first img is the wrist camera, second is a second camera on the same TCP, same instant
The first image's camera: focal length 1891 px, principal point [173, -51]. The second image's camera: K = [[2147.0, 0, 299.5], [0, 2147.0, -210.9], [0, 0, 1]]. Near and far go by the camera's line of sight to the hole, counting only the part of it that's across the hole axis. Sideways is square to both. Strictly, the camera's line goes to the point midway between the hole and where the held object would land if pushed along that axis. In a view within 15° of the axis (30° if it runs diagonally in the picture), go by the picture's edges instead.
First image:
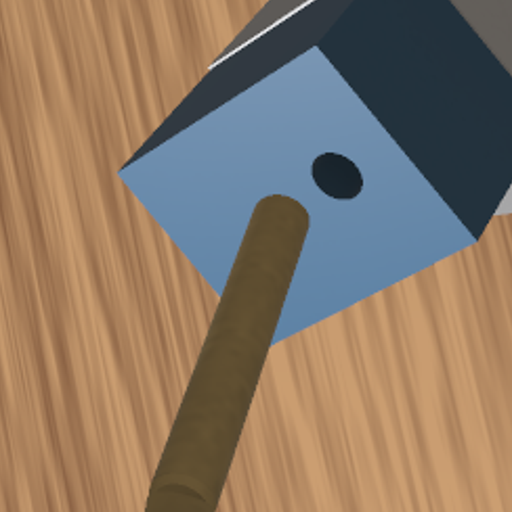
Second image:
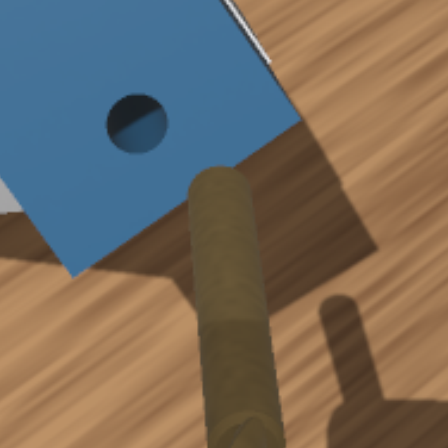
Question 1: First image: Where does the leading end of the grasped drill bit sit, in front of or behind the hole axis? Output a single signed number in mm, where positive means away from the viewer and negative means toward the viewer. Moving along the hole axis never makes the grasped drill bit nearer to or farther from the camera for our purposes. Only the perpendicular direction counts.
-5.0

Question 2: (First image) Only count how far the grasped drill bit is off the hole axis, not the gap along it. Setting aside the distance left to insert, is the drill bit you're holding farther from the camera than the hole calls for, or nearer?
Nearer
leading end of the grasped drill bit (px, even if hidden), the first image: [282, 214]
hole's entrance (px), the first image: [336, 176]
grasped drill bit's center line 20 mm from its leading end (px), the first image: [224, 379]
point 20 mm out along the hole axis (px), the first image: [241, 306]
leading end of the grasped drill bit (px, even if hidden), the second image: [218, 191]
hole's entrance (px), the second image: [137, 123]
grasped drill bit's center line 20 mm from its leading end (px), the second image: [234, 336]
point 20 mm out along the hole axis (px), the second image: [158, 196]
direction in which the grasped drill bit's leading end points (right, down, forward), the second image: [-0.09, -0.30, 0.95]
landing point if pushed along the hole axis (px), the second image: [199, 142]
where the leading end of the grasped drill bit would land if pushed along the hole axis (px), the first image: [346, 129]
